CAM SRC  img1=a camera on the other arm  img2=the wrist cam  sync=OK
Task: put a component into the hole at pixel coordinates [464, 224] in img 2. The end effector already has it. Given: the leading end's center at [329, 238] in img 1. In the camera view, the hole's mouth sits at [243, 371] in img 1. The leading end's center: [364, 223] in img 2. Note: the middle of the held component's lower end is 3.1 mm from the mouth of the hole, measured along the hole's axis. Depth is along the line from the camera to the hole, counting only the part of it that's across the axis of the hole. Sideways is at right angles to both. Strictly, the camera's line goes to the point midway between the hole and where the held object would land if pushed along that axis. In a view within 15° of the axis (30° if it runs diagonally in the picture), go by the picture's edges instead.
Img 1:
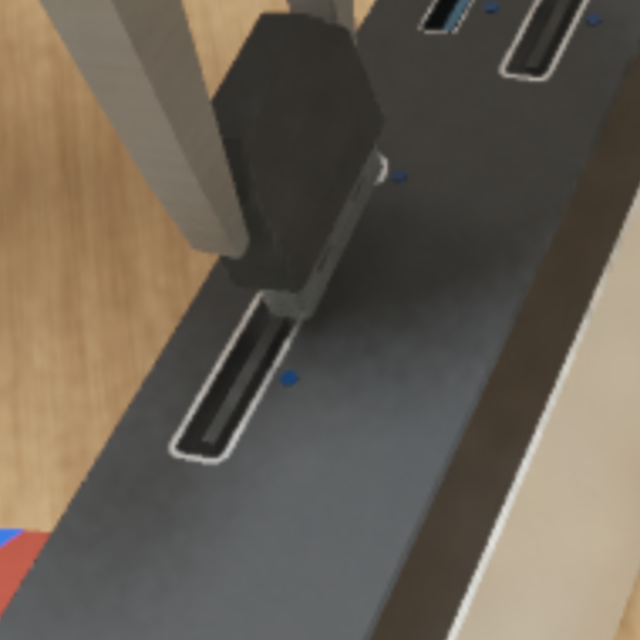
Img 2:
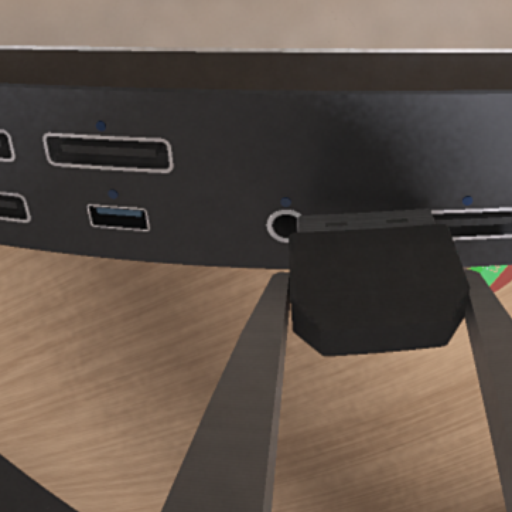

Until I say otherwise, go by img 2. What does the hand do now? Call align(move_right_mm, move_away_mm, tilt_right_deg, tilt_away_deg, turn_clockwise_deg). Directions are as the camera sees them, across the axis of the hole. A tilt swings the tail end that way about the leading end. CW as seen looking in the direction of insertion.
align(18.6, 7.0, -4, -5, 0)
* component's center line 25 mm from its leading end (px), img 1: [263, 94]
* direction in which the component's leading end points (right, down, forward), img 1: [0.15, 0.67, 0.73]
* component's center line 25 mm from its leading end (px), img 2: [383, 323]
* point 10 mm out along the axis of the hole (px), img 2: [473, 255]
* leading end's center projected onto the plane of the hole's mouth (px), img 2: [363, 213]
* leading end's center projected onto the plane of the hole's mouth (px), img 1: [334, 256]
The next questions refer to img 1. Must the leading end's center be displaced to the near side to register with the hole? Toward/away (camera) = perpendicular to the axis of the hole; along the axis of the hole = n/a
yes
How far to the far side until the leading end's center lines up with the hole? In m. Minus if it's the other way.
-0.014
